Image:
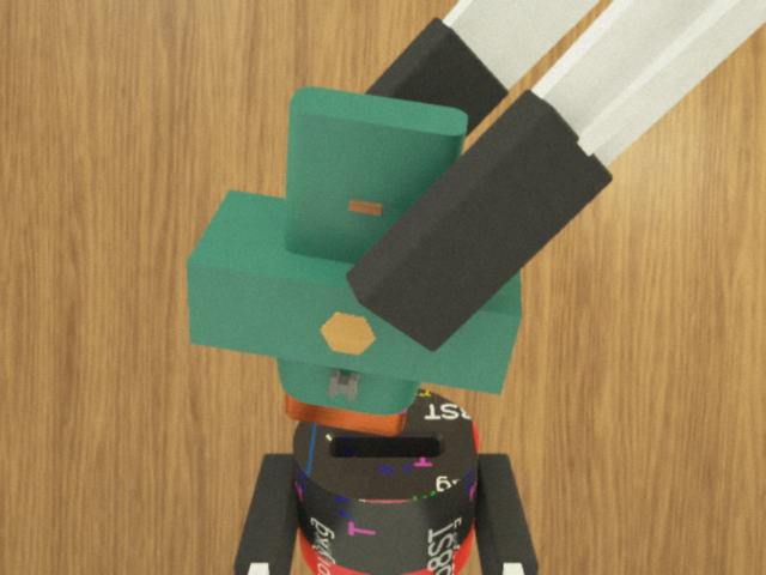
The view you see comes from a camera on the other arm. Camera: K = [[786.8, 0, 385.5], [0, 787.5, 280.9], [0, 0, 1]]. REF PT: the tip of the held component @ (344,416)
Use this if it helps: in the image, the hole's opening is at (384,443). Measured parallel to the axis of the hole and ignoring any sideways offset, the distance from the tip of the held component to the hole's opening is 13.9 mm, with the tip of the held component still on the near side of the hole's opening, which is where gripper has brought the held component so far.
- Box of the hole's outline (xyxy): [327, 433, 441, 454]
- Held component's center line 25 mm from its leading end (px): (354,327)
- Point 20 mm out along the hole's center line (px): (384,371)
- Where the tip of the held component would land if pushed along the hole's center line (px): (346,467)
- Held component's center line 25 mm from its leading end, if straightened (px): (341,315)
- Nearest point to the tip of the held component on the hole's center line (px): (384,394)

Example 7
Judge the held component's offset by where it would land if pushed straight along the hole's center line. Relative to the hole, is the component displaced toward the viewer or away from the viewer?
Toward the viewer

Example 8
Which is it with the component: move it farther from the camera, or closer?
Move it farther from the camera, 7.8 mm.

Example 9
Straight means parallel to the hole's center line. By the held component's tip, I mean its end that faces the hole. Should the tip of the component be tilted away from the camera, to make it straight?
No

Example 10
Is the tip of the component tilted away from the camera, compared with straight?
Yes

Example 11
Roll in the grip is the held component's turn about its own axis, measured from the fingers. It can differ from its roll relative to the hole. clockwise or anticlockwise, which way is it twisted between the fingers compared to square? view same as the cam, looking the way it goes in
clockwise

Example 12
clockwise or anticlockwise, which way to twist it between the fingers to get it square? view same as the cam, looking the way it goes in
anticlockwise

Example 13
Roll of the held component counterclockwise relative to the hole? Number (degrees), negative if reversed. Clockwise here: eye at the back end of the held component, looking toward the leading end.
-7

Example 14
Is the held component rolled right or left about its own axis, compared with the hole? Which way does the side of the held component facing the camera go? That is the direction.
Left
